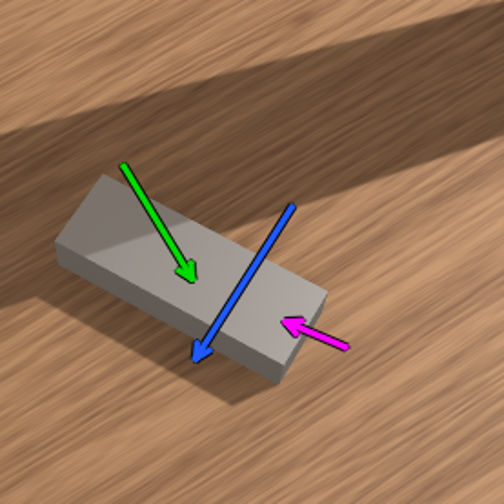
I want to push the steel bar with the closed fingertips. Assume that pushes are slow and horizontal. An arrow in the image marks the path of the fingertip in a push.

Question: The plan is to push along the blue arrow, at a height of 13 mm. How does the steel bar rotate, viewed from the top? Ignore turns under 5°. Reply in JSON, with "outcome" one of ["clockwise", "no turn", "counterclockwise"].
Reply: {"outcome": "clockwise"}
